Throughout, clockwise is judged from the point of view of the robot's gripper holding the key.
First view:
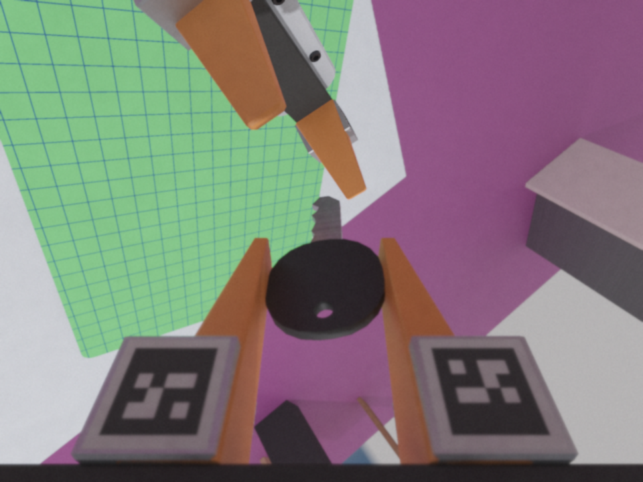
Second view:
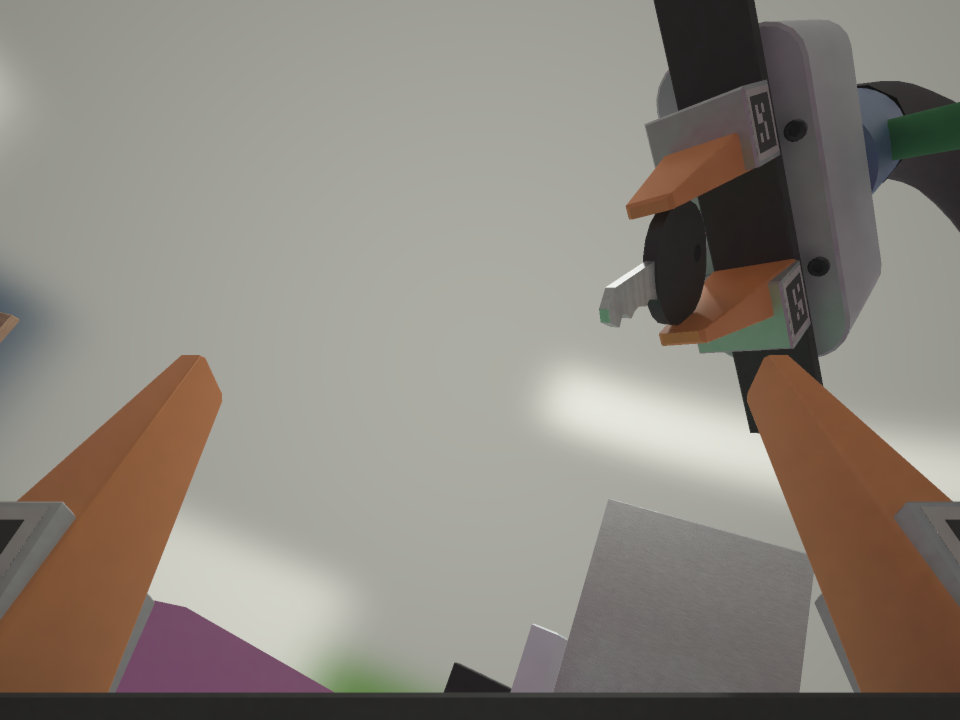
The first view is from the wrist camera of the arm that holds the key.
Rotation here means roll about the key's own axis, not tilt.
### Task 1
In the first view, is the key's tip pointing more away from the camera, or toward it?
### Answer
away
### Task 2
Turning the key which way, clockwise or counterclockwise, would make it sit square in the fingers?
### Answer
clockwise
